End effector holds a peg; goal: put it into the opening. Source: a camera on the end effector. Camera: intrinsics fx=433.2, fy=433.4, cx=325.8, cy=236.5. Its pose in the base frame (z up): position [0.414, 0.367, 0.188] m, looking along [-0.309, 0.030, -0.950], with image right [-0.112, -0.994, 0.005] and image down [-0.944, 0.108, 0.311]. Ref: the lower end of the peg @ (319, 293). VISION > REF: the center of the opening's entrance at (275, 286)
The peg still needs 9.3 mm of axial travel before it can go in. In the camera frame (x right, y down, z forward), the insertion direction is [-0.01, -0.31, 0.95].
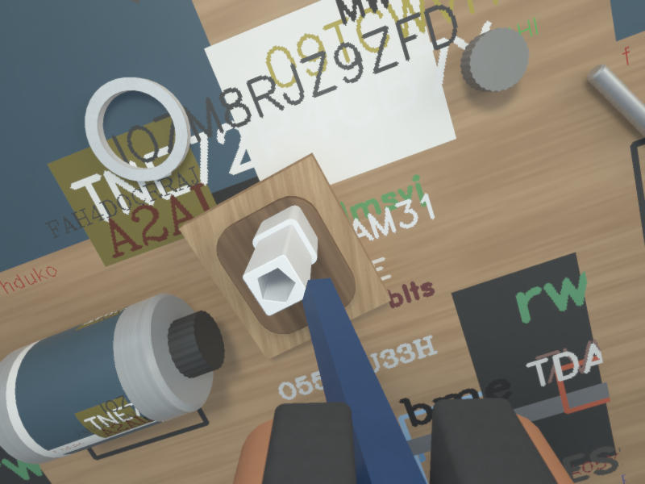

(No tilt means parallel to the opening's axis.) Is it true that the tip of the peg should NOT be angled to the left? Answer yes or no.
yes
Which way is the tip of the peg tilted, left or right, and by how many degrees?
Left, 7.5 degrees
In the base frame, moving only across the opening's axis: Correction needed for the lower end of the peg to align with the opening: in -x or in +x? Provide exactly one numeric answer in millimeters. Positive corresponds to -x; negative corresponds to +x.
0.6
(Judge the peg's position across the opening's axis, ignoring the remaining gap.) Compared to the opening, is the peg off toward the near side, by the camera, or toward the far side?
Toward the near side, 4.0 mm.
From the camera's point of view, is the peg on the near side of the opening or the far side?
The near side.
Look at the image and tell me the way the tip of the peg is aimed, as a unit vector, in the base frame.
[-0.05, 0.15, -0.99]
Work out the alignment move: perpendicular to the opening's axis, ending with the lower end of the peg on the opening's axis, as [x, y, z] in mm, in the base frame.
[-0.6, 13.7, 0.0]
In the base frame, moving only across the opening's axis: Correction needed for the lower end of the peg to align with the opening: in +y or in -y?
+y
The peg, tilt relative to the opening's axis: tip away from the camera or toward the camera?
away
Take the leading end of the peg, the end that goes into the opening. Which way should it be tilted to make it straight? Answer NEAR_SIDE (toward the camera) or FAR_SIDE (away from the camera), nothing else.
NEAR_SIDE
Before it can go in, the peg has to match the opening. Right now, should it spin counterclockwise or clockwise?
counterclockwise
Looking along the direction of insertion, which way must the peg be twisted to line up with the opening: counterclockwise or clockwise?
counterclockwise
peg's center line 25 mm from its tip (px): (334, 334)
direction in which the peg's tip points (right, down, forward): [-0.15, -0.24, 0.96]
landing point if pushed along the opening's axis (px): (320, 280)
